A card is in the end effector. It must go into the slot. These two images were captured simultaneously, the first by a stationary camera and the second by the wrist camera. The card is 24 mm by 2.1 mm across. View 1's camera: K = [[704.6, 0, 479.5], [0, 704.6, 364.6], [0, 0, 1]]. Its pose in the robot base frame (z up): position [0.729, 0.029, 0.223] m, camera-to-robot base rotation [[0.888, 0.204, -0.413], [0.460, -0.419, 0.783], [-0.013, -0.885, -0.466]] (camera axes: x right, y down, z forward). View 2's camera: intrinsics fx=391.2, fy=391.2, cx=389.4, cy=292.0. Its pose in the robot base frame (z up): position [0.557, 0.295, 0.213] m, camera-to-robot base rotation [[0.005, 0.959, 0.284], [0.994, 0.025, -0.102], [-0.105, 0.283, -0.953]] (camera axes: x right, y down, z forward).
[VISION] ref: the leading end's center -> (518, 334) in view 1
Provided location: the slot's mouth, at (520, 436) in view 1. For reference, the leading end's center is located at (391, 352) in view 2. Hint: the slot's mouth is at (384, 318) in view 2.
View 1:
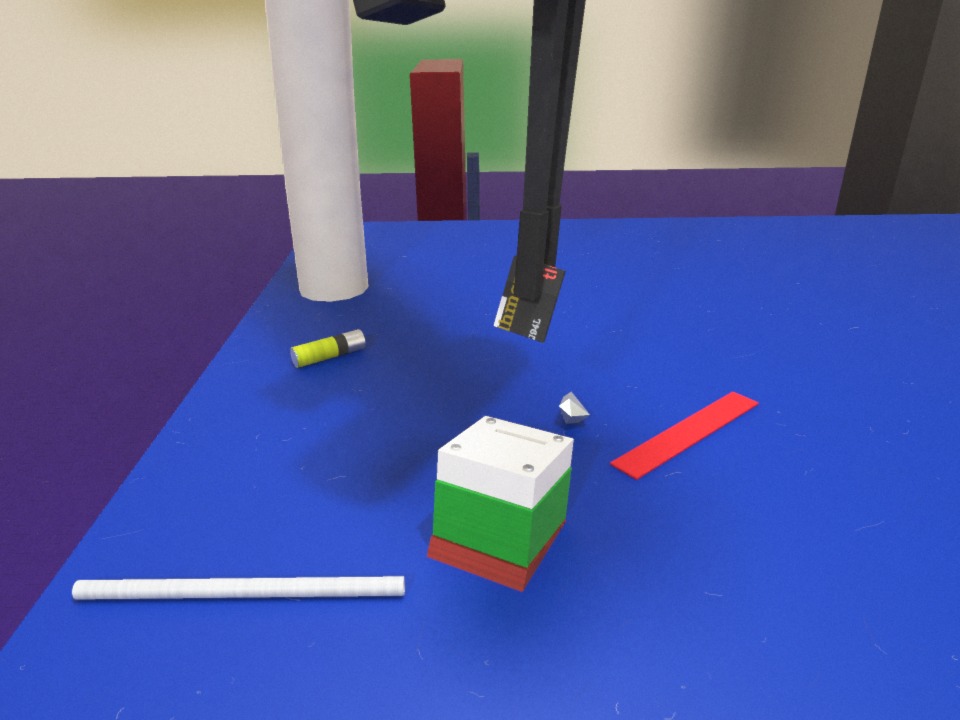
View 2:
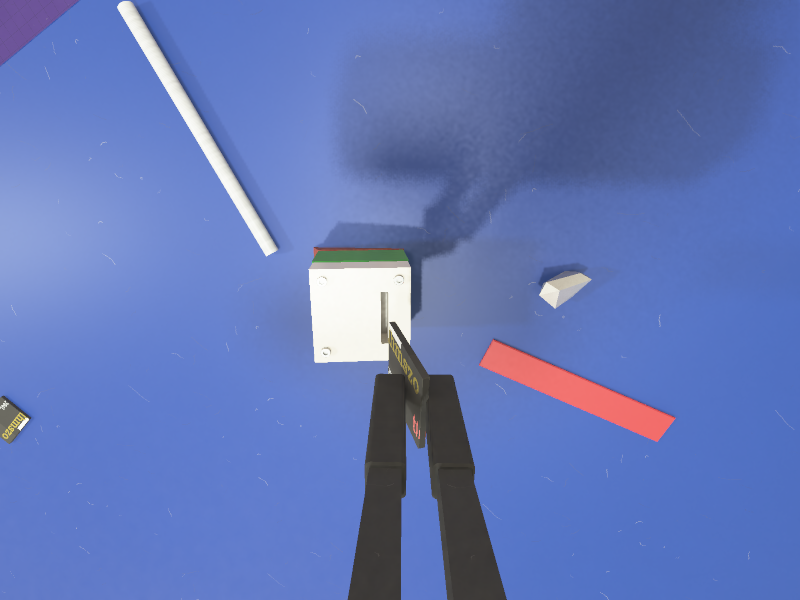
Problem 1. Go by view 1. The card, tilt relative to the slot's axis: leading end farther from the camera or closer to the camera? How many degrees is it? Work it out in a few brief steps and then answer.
Leading end at (518, 334)
10 mm back along its center line: (525, 312)
If it were straight, that would be at (520, 312)
The difference has a component of 0.9 px farther from the camera
At about 0.59 px/mm, that's 0.9 / 0.59 = 1.5 mm
Its back end leans asin(1.5 / 10) = 9° that way, so its leading end points closer to the camera
Answer: 9° closer

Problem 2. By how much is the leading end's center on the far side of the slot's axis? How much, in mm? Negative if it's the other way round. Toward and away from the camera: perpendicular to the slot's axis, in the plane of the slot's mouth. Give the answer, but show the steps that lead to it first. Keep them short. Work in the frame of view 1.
View 1: leading end at (518, 334), slot at (520, 436)
View 2: leading end at (391, 352), slot at (384, 318)
Let g be the gap along the axis, d the offset away from view 1's camera, and s the offset to the right in view 1
s ≈ -4.8 mm
In view 1 it looks 44.1 mm out along the axis: 0.91 g + 0.42 d = 44.1
In view 2 it looks 0.5 mm across the axis (right is positive): 0.97 d + 0.26 s = 0.5
Solving: g = 47.6 mm, d = 1.8 mm
Answer: 1.8

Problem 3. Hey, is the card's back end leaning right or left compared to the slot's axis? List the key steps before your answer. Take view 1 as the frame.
Leading end at (518, 334)
10 mm back along its center line: (525, 312)
If it were straight, that would be at (520, 312)
The difference has a component of 4.5 px right
At about 2.32 px/mm, that's 4.5 / 2.32 = 1.9 mm
Its back end leans asin(1.9 / 10) = 11° that way, so its leading end points left
Answer: right

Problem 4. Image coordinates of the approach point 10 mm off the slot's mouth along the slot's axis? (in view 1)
(522, 416)

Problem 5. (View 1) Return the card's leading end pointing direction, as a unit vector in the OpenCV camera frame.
[-0.27, 0.94, 0.19]

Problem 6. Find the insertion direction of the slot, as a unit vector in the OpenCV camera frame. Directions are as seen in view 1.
[-0.06, 0.94, 0.33]

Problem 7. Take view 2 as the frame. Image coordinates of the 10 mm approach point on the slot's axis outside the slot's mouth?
(385, 326)

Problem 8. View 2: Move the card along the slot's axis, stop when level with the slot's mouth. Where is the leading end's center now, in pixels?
(384, 307)

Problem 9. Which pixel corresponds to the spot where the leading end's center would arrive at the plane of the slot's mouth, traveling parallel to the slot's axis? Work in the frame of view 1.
(510, 433)

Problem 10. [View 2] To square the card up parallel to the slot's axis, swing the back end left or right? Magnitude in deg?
11° left

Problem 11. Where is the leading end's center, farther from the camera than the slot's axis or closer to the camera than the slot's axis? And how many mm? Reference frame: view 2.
5.1 mm closer

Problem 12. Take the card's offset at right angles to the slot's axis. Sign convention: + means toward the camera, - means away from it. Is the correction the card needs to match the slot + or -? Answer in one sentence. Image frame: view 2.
The correction is -.
